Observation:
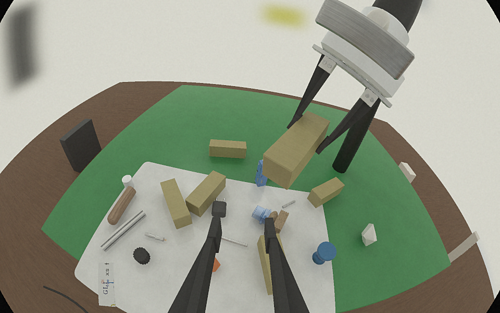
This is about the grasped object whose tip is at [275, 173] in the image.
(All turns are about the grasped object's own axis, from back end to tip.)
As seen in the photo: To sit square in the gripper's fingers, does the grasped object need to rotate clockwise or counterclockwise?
clockwise
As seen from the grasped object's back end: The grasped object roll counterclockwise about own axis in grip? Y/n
no
